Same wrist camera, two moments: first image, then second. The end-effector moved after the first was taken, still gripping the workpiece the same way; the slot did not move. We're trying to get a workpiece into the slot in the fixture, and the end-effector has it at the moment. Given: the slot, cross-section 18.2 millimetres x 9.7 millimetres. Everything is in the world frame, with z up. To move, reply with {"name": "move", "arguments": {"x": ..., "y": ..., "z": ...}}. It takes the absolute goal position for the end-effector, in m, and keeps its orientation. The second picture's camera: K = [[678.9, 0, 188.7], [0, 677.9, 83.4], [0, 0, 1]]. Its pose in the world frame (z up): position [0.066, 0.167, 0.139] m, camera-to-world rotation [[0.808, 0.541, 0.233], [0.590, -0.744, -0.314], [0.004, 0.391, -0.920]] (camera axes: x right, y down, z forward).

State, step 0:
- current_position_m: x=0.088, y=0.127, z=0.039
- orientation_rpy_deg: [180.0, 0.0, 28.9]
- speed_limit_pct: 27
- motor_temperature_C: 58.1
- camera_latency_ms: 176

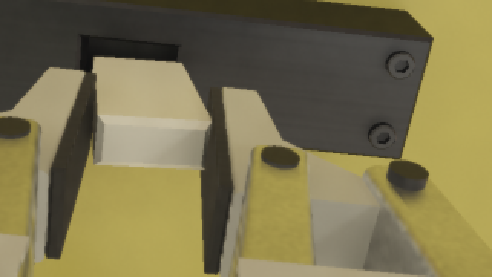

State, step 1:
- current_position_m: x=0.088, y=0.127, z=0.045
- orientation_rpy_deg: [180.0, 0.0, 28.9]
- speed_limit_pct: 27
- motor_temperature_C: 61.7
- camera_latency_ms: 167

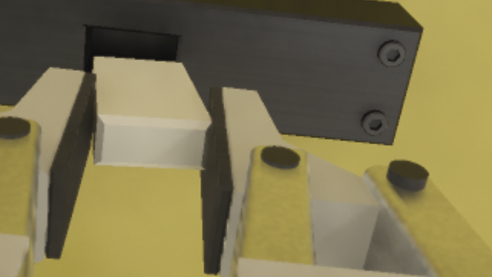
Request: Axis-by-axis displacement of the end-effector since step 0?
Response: x=0.000, y=0.000, z=0.006
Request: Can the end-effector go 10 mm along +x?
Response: {"name": "move", "arguments": {"x": 0.098, "y": 0.127, "z": 0.045}}
